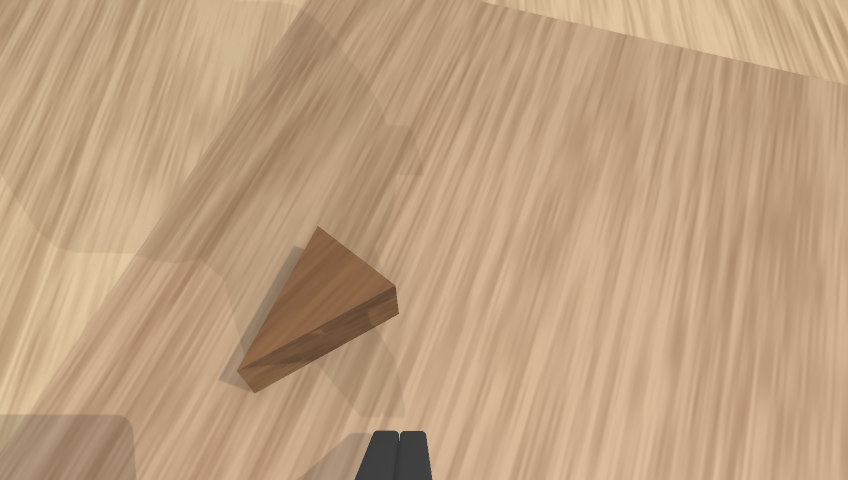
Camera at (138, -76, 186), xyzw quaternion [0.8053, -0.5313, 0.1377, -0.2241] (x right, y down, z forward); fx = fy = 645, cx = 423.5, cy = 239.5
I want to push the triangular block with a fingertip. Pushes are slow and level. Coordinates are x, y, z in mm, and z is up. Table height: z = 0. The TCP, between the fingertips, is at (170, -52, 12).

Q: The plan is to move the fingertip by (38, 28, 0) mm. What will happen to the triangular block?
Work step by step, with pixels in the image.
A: The push goes from (399, 448) to (367, 289).
In the image, it goes mostly up.
The center of mass is at (323, 305).
The push's line passes right of the center of mass.
Pushing up, right of the center of mass, turns it counterclockwise.
Answer: It slides, and turns counterclockwise by about 30° (seen from above).

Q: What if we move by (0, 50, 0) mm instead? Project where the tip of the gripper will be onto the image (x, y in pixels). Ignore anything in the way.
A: (238, 376)

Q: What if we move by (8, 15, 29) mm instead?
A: (348, 362)
